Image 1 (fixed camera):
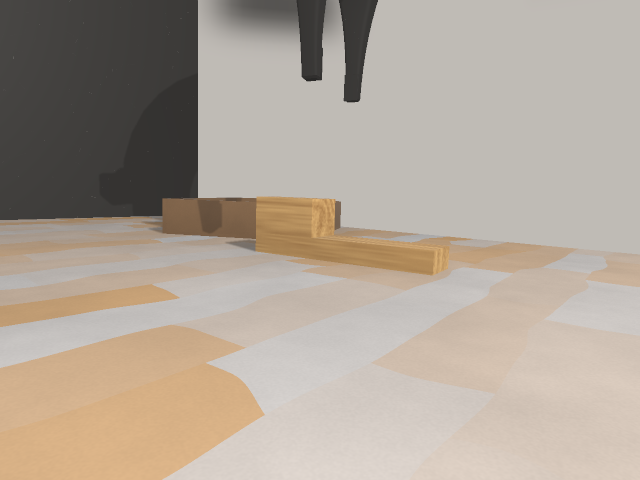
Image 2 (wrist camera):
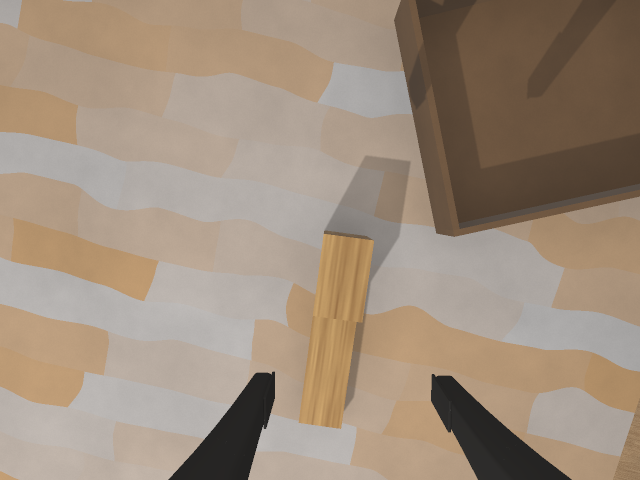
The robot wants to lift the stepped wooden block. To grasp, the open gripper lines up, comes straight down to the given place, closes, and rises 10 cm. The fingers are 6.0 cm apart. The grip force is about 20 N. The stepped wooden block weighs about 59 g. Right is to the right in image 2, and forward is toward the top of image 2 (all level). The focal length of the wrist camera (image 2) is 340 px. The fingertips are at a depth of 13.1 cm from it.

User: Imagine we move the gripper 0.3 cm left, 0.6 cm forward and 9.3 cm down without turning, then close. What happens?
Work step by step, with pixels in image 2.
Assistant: Open fingertips: (292, 305) and (384, 306)
Their height above the table: 2.2 cm
Way in: clear.
The fingers overlap it by 1.9 cm from their tips.
Width at the pads: 3.0 cm
Once gripped, the pads press on it head-on.
Weight: about 59 g
Center of mass: (336, 308), 0.3 cm horizontally from the middle of where it's gripped
The pads can hold that.
Answer: It's held firmly, and lifts cleanly.
